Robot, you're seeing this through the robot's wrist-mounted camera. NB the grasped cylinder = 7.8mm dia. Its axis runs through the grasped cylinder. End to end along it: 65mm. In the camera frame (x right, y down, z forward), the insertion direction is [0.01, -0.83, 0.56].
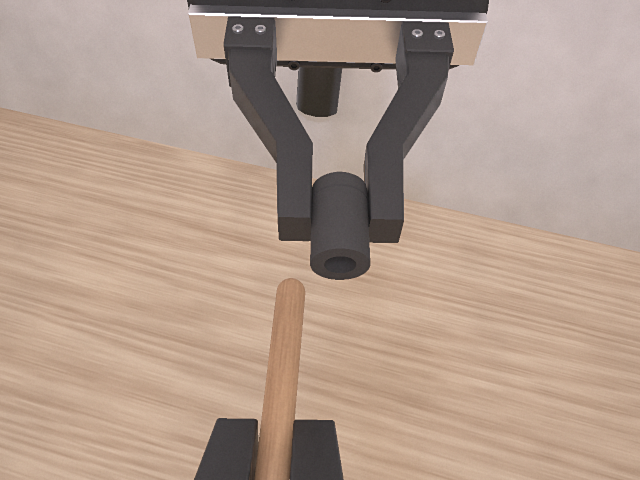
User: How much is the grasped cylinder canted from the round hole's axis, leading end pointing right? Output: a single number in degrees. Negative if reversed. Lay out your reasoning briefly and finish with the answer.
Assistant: Leading end at [292, 280]
30 mm back along its center line: [281, 388]
If it were straight, that would be at [287, 388]
The difference has a component of 6.3 px left
At about 4.16 px/mm, that's 6.3 / 4.16 = 1.5 mm
Its rear end leans asin(1.5 / 30) = 3° that way, so its leading end points right
So: +3
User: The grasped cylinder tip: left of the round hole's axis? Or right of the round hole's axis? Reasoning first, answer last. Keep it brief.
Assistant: Leading end at [292, 280], round hole at [340, 264]
Gap along the axis ≈ 6.4 mm
Pushed straight in, it lands at [293, 260]
Its miss has a component of 47.3 px left
Scale that way ≈ 3.58 px/mm
Offset = 47.3 / 3.58 = 13.2 mm
So: Left
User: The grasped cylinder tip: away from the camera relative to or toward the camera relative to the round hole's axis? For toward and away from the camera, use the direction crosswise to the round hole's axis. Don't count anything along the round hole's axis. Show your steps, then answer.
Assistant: Leading end at [292, 280], round hole at [340, 264]
Gap along the axis ≈ 6.4 mm
Pushed straight in, it lands at [293, 260]
Its miss has a component of 4.1 px toward the camera
Scale that way ≈ 1.87 px/mm
Offset = 4.1 / 1.87 = 2.2 mm
So: Toward
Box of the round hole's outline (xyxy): [324, 256, 356, 273]
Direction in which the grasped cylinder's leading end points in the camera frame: [0.06, -0.83, 0.56]
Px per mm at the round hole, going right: 3.6
